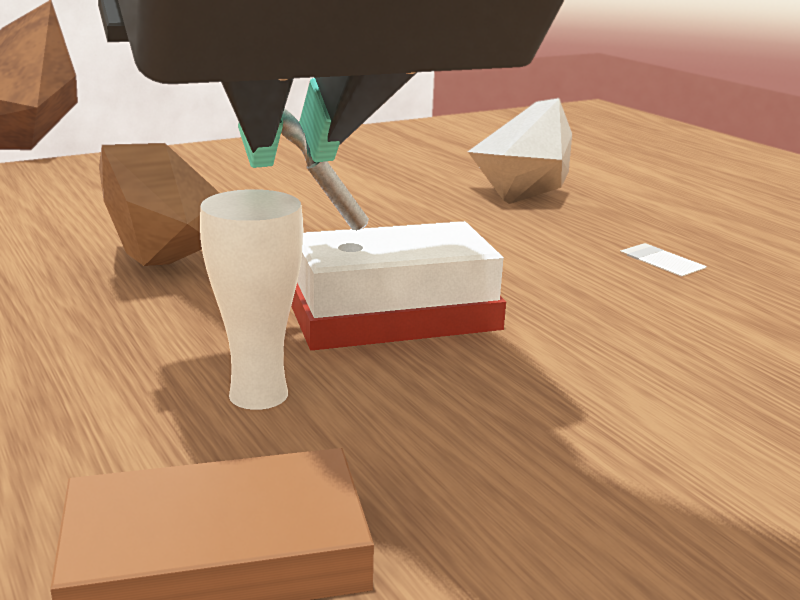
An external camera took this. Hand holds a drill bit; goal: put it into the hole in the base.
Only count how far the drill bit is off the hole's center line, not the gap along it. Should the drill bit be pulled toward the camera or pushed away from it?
pushed
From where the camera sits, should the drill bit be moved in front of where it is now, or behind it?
behind
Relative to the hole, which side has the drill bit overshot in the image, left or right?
Right
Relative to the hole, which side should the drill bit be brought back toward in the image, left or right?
Left
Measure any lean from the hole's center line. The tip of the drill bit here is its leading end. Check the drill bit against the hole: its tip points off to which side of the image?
Right
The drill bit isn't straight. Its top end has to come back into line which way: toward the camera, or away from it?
away
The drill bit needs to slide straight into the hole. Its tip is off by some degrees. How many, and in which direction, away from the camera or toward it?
10 degrees, away from the camera.
